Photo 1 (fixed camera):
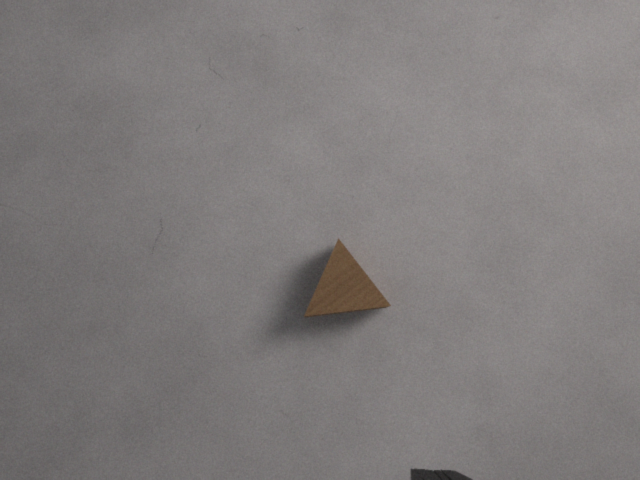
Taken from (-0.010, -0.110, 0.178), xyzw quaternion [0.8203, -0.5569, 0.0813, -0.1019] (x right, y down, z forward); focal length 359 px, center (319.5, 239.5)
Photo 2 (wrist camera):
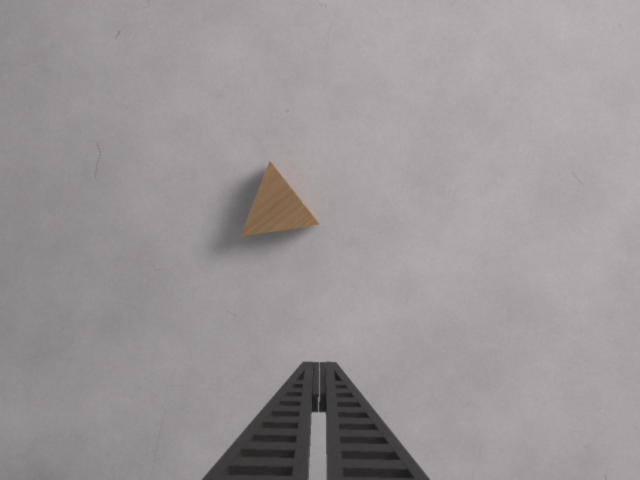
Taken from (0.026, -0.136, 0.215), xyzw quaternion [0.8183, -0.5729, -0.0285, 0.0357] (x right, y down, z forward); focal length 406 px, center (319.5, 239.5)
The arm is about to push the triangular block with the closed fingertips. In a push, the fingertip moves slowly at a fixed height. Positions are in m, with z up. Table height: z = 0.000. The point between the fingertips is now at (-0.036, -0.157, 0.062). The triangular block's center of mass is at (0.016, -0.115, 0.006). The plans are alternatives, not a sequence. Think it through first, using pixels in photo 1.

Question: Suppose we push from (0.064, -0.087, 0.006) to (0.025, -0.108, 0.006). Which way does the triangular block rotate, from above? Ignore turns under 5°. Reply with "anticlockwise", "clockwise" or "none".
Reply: Center of mass: (343, 287)
Path: (325, 180) to (336, 264)
Looking along the push, its line passes 0.002 m right of the center of mass.
That leaves almost no lever to turn it.
Answer: none

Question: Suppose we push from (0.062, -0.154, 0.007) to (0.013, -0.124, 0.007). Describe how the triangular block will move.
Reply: Center of mass: (343, 287)
Path: (449, 229) to (359, 298)
Looking along the push, its line passes 0.009 m left of the center of mass.
Pushing on the left turns it clockwise.
Answer: It slides, and turns clockwise by about 40° (seen from above).

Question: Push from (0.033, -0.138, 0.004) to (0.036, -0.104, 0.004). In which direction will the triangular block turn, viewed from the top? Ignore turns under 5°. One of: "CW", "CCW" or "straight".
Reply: Center of mass: (343, 287)
Path: (398, 272) to (336, 241)
Looking along the push, its line passes 0.019 m right of the center of mass.
Pushing on the right turns it counterclockwise.
Answer: CCW

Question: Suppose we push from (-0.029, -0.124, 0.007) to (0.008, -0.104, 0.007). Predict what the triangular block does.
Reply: Center of mass: (343, 287)
Path: (327, 387) to (316, 294)
Looking along the push, its line passes 0.013 m left of the center of mass.
Pushing on the left turns it clockwise.
Answer: It slides, and turns clockwise by about 30° (seen from above).

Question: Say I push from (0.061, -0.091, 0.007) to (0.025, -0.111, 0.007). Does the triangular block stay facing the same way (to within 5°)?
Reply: Center of mass: (343, 287)
Path: (330, 188) to (341, 266)
The line of the push goes through the center of mass.
That leaves almost no lever to turn it.
Answer: Yes
